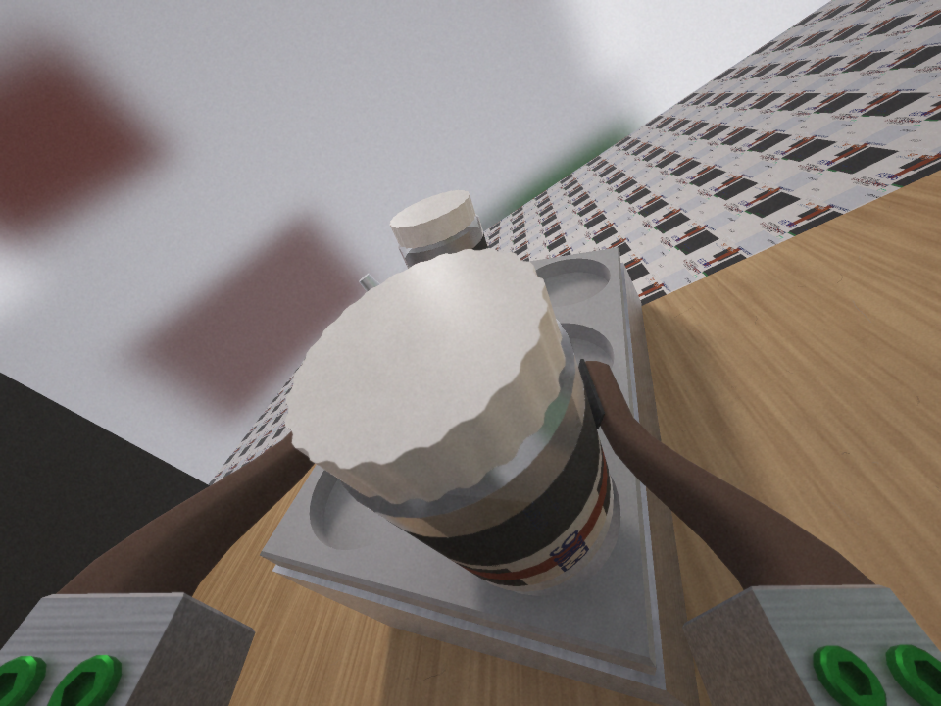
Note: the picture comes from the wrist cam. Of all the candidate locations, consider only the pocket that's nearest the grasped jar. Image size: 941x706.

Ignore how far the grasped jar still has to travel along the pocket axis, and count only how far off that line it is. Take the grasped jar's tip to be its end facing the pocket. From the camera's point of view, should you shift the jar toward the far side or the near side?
The far side

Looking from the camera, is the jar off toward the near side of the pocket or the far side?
Near side

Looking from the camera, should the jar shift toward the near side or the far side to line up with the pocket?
Far side

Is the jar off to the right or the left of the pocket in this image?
The left

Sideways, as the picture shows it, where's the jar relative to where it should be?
Too far left

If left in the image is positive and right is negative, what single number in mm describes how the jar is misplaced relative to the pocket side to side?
+1.9 mm

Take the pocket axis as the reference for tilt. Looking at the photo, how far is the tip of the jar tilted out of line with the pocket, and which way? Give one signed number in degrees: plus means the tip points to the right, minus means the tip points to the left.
6°

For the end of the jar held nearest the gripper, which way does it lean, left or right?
left

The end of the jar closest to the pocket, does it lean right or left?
It leans right.

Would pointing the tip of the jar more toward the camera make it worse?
No

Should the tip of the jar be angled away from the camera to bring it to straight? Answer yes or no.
no

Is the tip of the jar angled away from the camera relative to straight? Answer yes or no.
yes
